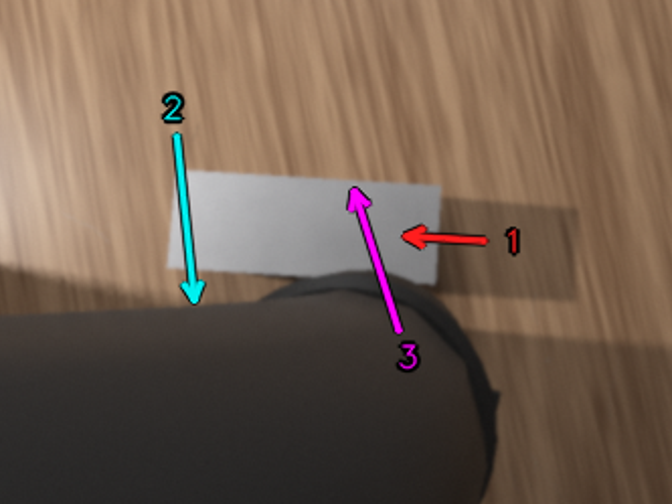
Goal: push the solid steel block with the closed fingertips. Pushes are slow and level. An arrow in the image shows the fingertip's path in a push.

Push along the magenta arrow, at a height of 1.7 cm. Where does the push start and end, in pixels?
From (398, 330) to (354, 191)

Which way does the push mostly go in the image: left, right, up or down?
up

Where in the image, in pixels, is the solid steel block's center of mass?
(314, 229)

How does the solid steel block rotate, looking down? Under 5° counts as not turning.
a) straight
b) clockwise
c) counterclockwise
c
